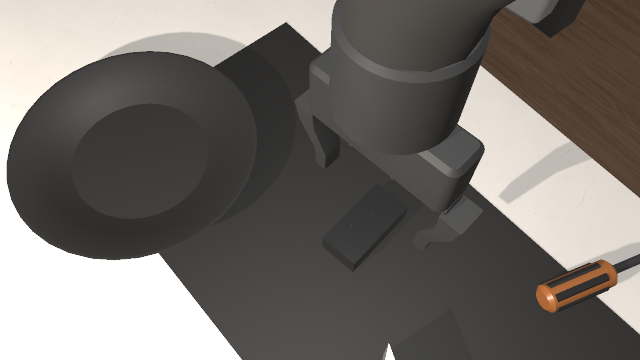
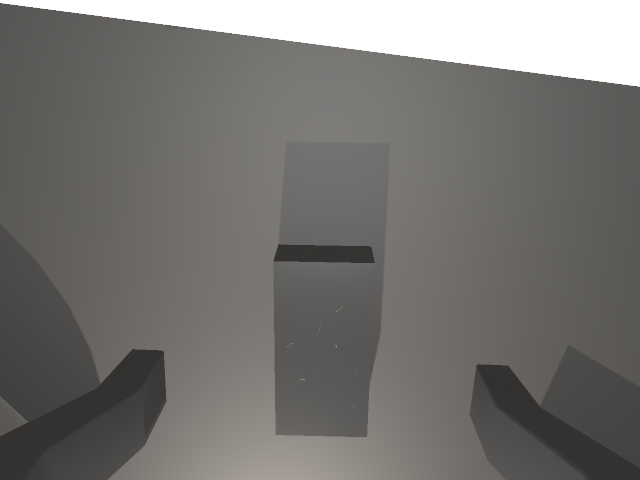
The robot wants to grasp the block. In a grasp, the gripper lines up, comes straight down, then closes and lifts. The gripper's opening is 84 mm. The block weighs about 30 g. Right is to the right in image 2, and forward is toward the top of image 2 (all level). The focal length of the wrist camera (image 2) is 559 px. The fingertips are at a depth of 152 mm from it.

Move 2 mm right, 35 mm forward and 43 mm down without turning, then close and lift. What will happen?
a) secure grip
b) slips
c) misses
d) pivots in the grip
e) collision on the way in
c
